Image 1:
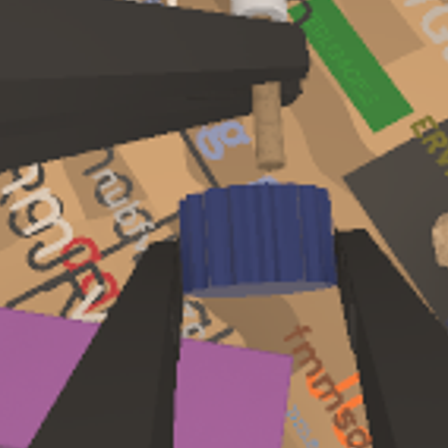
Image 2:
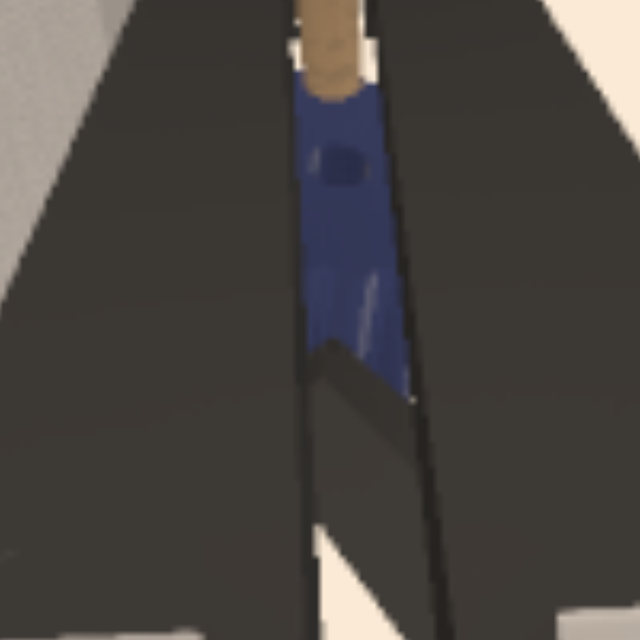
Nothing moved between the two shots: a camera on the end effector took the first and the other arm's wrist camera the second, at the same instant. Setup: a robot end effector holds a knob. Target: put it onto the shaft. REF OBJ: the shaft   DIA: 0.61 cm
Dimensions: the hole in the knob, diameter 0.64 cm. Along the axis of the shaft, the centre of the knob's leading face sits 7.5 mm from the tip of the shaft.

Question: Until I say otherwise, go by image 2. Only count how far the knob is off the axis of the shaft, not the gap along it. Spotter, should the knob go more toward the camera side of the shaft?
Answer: No
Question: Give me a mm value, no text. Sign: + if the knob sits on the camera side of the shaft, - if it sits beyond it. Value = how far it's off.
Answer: 4
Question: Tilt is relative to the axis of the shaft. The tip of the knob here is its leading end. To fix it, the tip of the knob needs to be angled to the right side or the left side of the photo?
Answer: It needs to be angled to the left side.
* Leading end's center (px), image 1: (253,198)
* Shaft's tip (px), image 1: (271,166)
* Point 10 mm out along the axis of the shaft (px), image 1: (274,209)
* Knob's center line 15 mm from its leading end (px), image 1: (258,269)
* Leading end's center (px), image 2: (339,165)
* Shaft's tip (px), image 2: (333,80)
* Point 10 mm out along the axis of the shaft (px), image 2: (338,158)
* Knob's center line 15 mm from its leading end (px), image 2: (324,276)
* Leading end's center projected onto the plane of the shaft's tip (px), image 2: (336,106)
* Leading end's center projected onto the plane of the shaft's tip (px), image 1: (251,166)
